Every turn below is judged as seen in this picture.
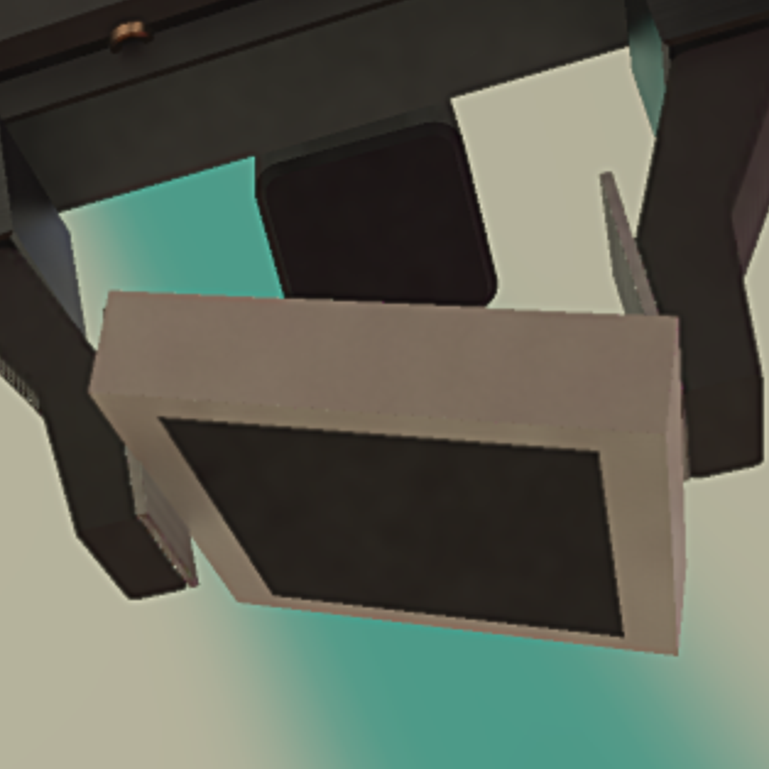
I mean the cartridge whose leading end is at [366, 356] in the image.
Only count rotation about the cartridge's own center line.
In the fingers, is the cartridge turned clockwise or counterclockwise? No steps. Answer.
clockwise
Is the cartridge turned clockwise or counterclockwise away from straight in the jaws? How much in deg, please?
clockwise, 20 degrees
